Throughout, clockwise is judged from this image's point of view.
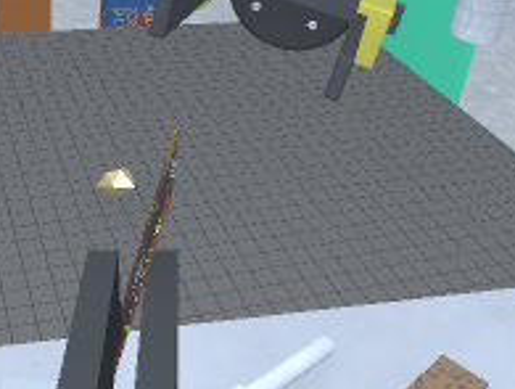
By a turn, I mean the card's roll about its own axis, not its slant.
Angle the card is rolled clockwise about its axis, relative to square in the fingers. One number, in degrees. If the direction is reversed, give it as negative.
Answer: 18

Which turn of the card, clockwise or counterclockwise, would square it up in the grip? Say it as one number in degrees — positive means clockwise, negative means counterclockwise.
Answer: -18
